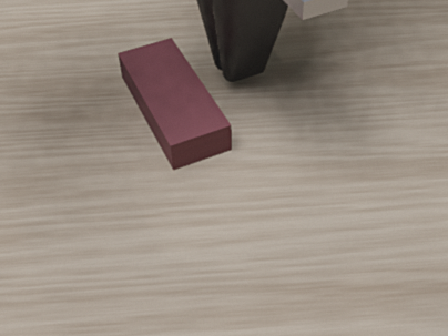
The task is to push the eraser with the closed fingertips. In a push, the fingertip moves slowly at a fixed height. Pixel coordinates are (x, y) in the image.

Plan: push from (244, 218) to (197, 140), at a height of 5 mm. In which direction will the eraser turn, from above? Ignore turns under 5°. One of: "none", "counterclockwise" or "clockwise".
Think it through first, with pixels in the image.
In the image, it goes mostly up.
The center of mass is at (172, 99).
The push's line passes through the center of mass.
Pushing up, through the center of mass, slides it with almost no turn.
Answer: none
